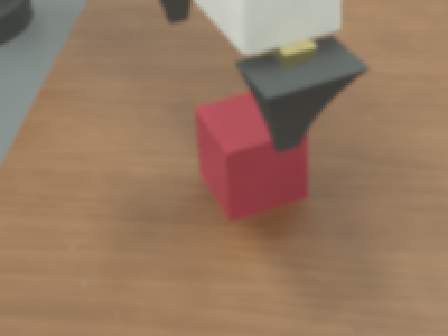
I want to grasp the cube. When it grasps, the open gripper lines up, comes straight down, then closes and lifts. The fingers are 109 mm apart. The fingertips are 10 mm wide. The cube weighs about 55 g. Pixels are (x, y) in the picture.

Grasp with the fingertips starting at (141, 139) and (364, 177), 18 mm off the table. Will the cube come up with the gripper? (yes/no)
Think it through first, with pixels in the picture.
Way in: clear.
The fingers overlap it by 22 mm from their tips.
Width at the pads: 54 mm
Once gripped, the pads press on it head-on.
Weight: about 55 g
Center of mass: (251, 152), 2 mm horizontally from the middle of where it's gripped
The pads can hold that.
Answer: yes
